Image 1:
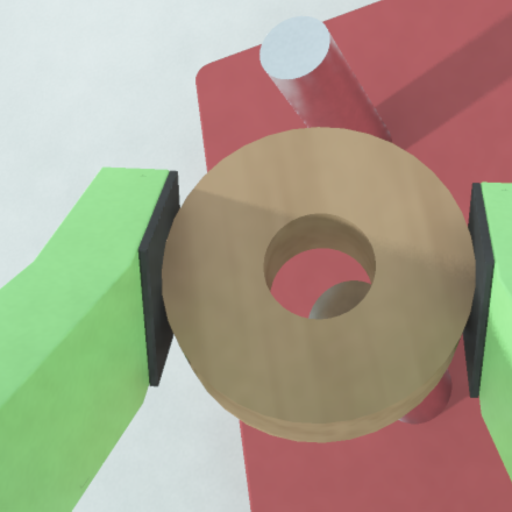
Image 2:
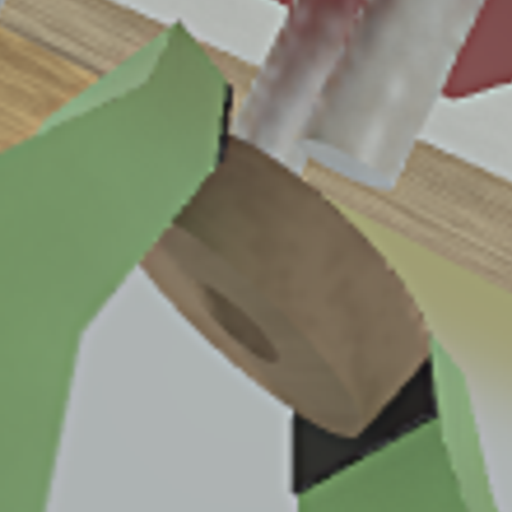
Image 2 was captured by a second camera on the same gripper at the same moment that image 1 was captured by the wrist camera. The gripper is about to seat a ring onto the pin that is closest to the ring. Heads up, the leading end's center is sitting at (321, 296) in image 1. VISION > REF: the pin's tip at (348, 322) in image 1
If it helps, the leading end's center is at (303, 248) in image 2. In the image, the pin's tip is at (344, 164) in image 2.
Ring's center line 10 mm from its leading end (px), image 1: (320, 270)
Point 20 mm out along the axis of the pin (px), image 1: (298, 273)
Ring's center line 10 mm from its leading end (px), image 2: (247, 309)
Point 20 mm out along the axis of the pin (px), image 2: (269, 317)
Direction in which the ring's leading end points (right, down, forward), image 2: [0.67, -0.72, 0.20]
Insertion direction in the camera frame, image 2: [0.44, -0.90, 0.04]
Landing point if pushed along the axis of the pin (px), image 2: (344, 164)
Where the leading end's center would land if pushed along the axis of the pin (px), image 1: (348, 321)
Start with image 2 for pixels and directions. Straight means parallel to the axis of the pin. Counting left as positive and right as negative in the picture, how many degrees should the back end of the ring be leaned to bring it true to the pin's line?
-16°
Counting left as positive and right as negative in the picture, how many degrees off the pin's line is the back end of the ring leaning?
16°
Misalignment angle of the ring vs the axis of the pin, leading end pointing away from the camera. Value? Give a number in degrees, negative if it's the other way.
10
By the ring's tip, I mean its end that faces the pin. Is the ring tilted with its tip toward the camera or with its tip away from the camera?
It's tilted 10° with its tip away from the camera.
